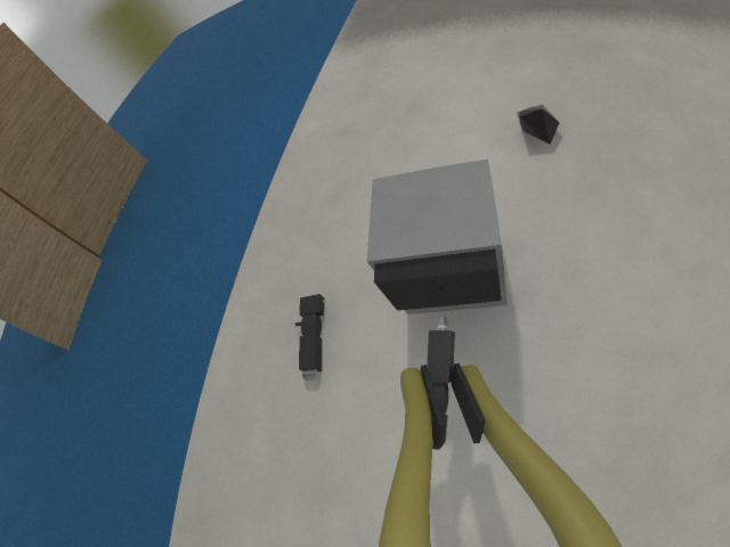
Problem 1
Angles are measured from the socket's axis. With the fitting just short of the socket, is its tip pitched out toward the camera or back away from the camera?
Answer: Out toward the camera

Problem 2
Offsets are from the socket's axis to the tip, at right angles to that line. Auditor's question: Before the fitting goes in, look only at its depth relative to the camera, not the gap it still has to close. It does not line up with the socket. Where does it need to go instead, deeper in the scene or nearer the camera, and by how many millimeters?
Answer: Deeper in the scene, 2 mm

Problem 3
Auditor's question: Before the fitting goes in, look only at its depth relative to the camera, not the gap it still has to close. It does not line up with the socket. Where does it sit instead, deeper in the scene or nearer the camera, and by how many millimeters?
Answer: Nearer the camera, 2 mm

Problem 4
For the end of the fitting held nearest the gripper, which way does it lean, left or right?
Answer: left

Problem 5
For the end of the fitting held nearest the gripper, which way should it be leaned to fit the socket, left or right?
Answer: right

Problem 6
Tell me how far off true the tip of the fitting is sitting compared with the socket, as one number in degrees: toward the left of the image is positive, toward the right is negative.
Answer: -3°
